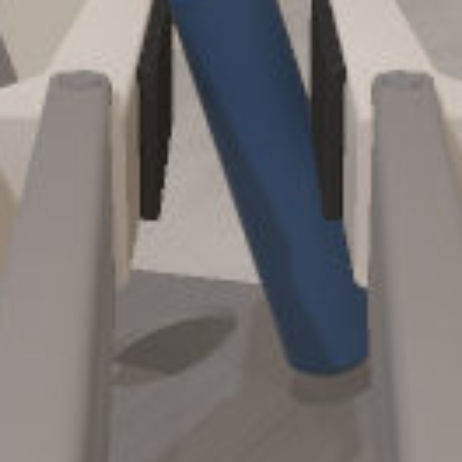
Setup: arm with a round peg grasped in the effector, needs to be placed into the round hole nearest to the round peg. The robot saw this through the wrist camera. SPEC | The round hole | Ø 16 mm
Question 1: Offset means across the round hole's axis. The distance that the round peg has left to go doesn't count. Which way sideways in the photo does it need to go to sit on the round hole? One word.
left
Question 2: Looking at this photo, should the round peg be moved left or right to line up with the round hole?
It should be moved left.
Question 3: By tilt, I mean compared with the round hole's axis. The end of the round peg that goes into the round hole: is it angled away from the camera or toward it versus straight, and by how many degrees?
Away from the camera, 2°
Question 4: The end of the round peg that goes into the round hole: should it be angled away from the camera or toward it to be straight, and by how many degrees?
Toward the camera, 2°
